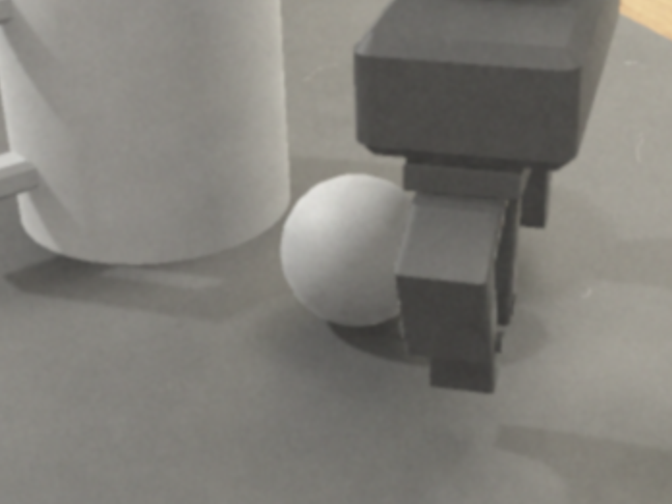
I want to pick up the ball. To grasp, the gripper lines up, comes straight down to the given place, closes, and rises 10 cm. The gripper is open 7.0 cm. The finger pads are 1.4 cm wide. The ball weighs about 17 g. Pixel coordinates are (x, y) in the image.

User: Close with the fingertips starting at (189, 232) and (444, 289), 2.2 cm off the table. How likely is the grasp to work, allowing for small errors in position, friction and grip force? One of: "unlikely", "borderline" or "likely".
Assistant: borderline
